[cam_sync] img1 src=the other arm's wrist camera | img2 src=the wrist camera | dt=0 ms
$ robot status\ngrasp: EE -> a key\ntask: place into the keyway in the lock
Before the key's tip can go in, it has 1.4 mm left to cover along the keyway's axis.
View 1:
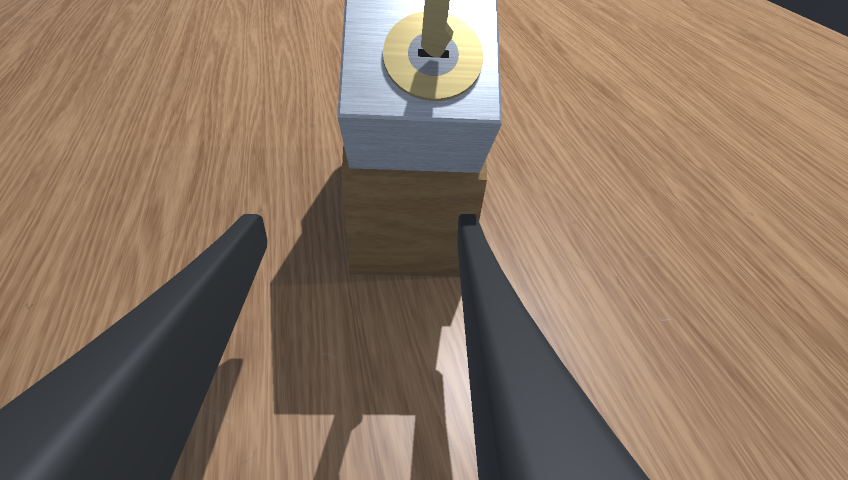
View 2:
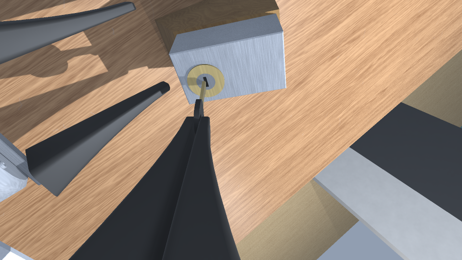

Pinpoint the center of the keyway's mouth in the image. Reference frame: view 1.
(433, 53)
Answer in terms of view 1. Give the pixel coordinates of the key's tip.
(435, 53)
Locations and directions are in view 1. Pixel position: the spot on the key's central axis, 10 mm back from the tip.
(439, 29)
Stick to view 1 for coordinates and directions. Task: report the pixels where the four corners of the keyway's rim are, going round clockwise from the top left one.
(417, 48), (449, 50), (449, 58), (417, 56)
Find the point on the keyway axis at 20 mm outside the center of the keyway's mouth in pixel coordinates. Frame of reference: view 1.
(440, 0)
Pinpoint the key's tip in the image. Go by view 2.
(204, 83)
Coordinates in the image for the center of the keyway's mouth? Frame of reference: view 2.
(205, 81)
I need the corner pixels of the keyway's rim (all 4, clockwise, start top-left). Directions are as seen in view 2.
(202, 77), (205, 76), (209, 86), (205, 87)
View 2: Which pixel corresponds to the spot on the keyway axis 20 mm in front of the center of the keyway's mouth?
(203, 97)
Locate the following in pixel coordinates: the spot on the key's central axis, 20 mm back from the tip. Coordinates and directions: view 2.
(202, 99)
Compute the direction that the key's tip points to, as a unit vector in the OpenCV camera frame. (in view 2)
[0.00, -0.69, 0.72]
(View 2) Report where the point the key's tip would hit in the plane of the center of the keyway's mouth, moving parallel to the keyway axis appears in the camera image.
(204, 82)
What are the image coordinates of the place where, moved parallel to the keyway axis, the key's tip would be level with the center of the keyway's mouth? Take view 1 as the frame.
(435, 56)
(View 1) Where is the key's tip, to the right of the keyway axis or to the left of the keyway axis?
Right
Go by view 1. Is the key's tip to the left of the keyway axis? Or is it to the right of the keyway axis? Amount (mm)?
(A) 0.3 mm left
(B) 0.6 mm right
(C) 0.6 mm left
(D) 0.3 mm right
B
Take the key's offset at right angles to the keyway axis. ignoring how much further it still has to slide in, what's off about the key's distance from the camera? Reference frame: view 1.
it's too close
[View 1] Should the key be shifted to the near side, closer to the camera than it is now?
No
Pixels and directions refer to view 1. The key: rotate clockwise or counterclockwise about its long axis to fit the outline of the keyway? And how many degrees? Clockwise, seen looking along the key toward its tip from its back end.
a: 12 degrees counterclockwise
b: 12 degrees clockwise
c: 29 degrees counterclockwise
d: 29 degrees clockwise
a
